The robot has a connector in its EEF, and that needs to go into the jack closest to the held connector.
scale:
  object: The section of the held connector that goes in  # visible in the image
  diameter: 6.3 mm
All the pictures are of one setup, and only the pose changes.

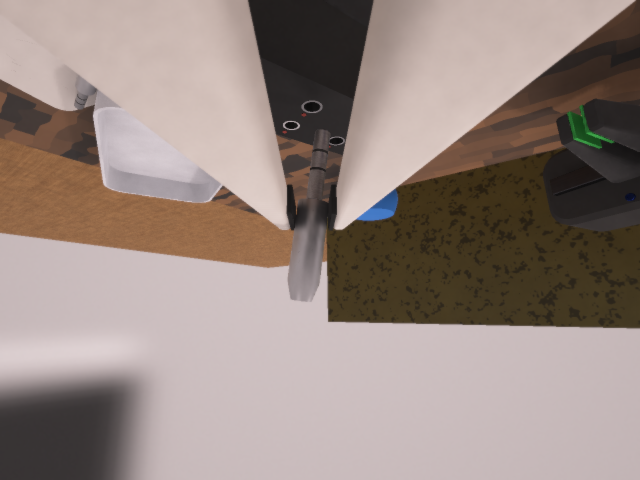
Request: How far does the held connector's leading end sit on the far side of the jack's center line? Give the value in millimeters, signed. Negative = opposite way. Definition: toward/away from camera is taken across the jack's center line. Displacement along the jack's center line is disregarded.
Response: 0.6

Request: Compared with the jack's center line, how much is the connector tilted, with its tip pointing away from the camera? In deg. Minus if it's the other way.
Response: -4
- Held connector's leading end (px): x=323, y=131
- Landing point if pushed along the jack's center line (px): x=322, y=107
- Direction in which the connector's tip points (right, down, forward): [0.12, -0.98, 0.16]

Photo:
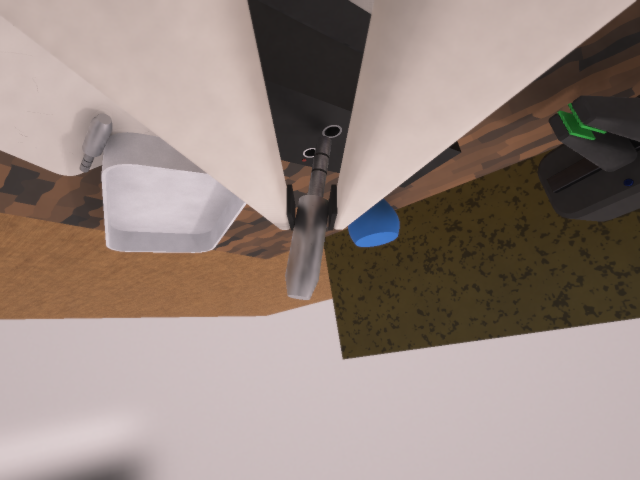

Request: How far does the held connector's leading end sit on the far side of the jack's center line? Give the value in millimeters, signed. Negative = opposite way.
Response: -0.9

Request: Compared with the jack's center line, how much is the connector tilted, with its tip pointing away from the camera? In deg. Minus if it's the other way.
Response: 3
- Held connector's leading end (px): x=324, y=139
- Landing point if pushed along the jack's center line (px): x=323, y=132
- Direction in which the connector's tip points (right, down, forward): [0.15, -0.92, 0.35]

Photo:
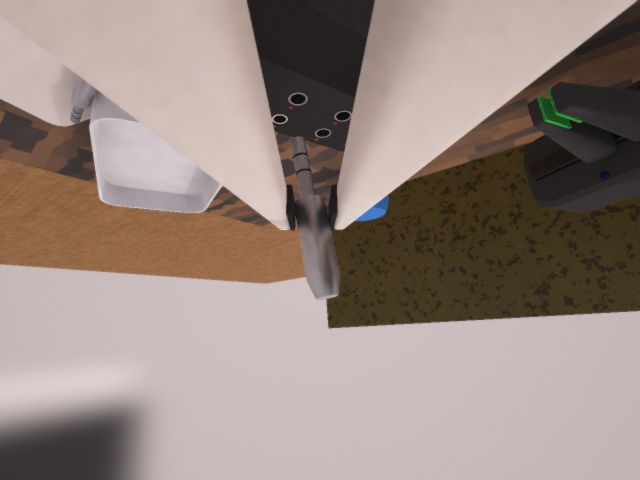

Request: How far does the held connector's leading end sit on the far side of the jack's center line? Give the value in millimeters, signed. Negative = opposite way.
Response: 0.0

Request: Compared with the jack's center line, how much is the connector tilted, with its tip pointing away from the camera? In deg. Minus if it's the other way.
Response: 5
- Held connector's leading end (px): x=297, y=139
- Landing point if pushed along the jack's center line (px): x=295, y=99
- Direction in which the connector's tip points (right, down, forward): [-0.17, -0.92, 0.35]

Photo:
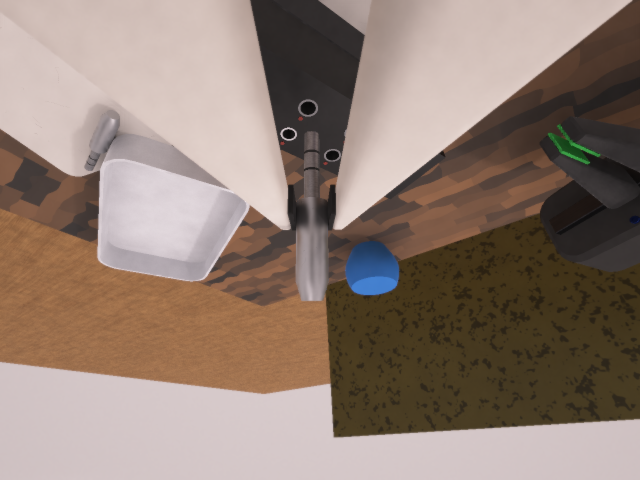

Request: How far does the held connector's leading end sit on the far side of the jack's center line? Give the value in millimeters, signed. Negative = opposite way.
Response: 0.7

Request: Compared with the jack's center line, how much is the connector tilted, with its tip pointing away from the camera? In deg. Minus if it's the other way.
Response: -20
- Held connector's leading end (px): x=311, y=133
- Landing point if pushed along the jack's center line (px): x=310, y=109
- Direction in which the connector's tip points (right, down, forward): [-0.01, -0.97, 0.24]

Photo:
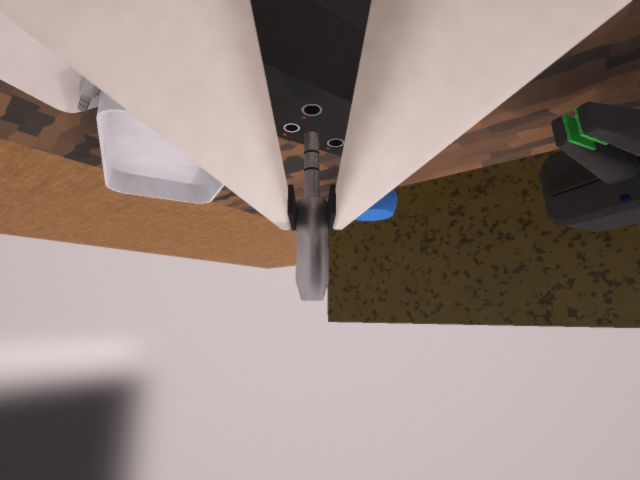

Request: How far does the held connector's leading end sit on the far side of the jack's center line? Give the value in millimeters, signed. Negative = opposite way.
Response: 0.0

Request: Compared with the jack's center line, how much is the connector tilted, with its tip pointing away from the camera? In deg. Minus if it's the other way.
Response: 0
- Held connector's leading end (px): x=311, y=133
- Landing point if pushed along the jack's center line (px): x=311, y=110
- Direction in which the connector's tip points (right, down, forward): [-0.01, -0.97, 0.24]

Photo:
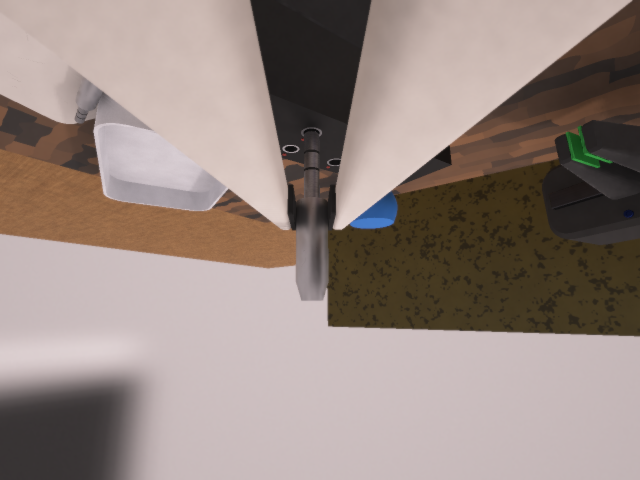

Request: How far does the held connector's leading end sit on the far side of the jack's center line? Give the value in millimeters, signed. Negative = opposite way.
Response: 0.0

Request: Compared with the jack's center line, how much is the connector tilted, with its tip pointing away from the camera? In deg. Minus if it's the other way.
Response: 0
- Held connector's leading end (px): x=311, y=133
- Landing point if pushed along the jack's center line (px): x=311, y=132
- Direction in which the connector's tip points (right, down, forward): [-0.01, -0.97, 0.24]

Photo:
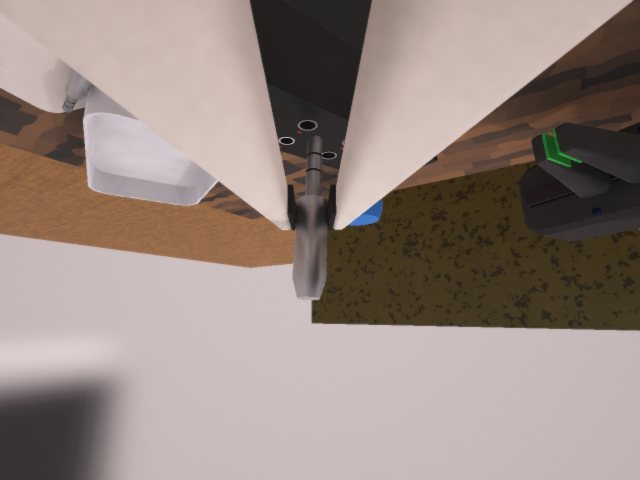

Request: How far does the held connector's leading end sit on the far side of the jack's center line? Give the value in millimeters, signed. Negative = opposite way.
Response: -0.6

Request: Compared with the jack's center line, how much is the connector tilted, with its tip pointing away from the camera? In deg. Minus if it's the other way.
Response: 7
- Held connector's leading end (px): x=315, y=138
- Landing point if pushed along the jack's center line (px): x=315, y=124
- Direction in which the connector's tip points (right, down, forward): [0.04, -0.93, 0.35]
